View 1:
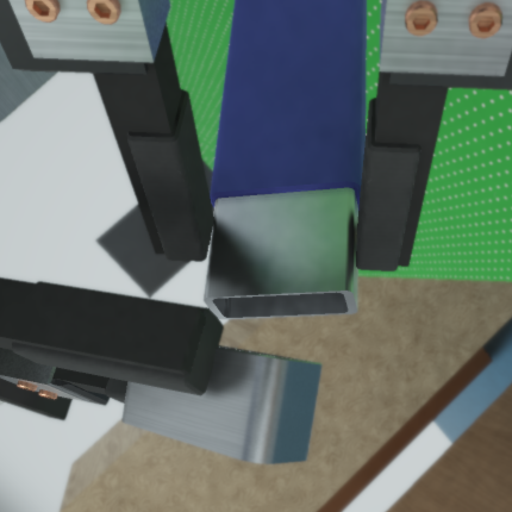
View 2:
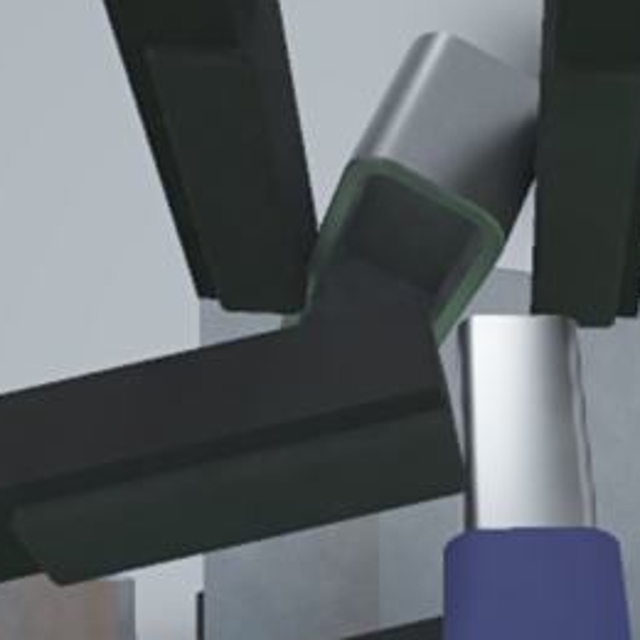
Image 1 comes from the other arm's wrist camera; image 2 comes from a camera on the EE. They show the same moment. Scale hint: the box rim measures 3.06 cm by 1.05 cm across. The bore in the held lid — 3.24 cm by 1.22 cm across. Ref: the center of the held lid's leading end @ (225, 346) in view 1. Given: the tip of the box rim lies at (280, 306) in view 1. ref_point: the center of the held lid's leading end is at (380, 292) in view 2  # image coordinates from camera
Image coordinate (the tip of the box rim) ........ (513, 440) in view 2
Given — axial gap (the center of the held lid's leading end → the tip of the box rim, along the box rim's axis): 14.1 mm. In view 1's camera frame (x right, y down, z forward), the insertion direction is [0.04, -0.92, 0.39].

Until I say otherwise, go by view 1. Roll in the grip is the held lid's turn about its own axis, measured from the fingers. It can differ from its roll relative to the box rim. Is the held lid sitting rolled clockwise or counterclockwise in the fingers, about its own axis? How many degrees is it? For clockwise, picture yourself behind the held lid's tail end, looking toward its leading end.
21° counterclockwise
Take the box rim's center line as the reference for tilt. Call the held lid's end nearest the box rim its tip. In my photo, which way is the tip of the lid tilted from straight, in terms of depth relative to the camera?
Toward the camera
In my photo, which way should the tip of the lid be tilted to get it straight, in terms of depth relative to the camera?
Away from the camera
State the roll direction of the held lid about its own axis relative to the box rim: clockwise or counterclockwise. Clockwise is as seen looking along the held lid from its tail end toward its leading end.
counterclockwise
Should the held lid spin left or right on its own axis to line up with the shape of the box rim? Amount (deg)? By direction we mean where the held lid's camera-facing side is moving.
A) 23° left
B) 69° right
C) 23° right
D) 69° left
C
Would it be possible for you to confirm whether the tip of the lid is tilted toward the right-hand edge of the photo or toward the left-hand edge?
It is tilted toward the right-hand edge.
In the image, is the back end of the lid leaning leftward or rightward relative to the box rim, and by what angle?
Leftward, 4°
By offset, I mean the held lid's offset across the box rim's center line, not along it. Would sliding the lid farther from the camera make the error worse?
No
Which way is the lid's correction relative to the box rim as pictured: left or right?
Right
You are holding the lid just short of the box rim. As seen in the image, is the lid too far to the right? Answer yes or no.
No
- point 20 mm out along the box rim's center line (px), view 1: (274, 399)
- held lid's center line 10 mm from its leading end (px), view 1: (216, 402)
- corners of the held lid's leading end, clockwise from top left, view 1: (126, 330), (188, 339), (332, 364), (275, 356)
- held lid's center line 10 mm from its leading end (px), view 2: (416, 219)
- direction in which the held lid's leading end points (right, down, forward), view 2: [-0.31, 0.82, -0.48]
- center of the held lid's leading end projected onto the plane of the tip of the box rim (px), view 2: (376, 393)
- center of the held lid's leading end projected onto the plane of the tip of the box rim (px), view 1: (232, 277)
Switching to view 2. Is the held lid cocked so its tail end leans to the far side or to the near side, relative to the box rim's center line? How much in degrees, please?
12° to the near side
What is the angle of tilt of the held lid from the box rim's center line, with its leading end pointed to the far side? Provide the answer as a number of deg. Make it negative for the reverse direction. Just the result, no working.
12
